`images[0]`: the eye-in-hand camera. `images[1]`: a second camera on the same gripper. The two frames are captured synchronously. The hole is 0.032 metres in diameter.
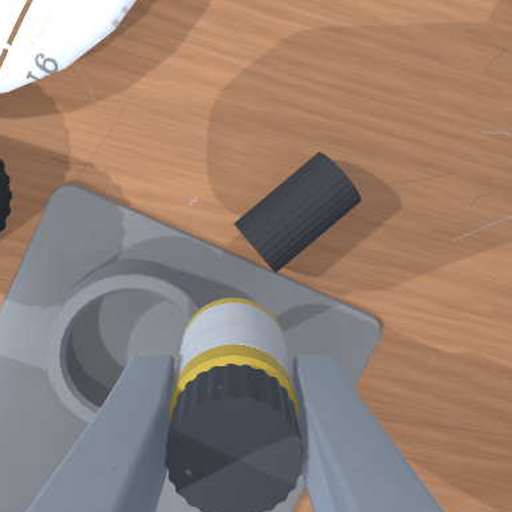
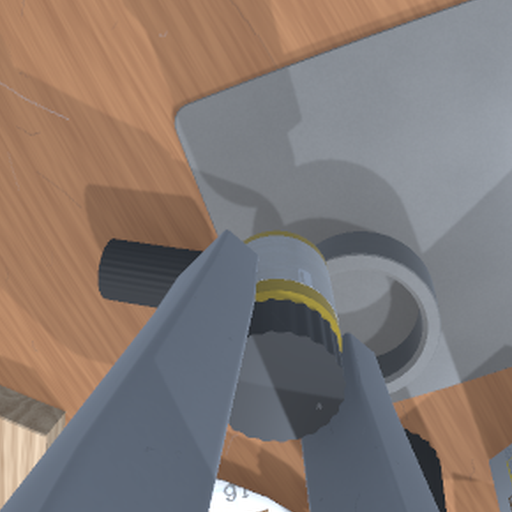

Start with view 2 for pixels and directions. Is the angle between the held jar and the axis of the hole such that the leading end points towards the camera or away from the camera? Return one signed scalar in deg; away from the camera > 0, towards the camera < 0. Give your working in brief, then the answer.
Leading end at (276, 276)
30 mm back along its center line: (276, 339)
If it were straight, that would be at (254, 332)
The difference has a component of 2.8 px away from the camera
At about 4.47 px/mm, that's 2.8 / 4.47 = 0.6 mm
Its rear end leans asin(0.6 / 30) = 1° that way, so its leading end points towards the camera
Final answer: -1
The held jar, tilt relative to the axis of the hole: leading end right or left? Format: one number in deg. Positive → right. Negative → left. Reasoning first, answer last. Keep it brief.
Leading end at (276, 276)
30 mm back along its center line: (276, 339)
If it were straight, that would be at (254, 332)
The difference has a component of 23.2 px right
At about 5.14 px/mm, that's 23.2 / 5.14 = 4.5 mm
Its rear end leans asin(4.5 / 30) = 9° that way, so its leading end points left
Final answer: -9
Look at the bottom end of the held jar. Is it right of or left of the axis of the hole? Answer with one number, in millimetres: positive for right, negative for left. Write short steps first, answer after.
Leading end at (276, 276), hole at (358, 331)
Gap along the axis ≈ 2.7 mm
Pushed straight in, it lands at (278, 272)
Its miss has a component of 91.0 px left
Scale that way ≈ 4.09 px/mm
Offset = 91.0 / 4.09 = 22.2 mm
Final answer: -22.2
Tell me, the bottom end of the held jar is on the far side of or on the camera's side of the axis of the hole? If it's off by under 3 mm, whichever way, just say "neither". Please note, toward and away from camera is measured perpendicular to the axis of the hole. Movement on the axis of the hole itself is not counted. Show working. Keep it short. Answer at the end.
View 2: leading end at (276, 276), hole at (358, 331)
View 1: leading end at (233, 342), hole at (131, 355)
Let g be the gap along the axis, d the offset away from view 2's camera, and s the offset to the right in view 2
s ≈ -22.3 mm
In view 2 it looks -12.2 mm out along the axis: 0.45 g + 0.88 d + 0.14 s = -12.2
In view 1 it looks -4.2 mm out along the axis: 0.36 g - 0.71 d + 0.61 s = -4.2
Solving: g = 2.9 mm, d = -11.8 mm
Final answer: Camera's side
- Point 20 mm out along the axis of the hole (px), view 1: (128, 390)
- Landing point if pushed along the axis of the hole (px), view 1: (231, 338)
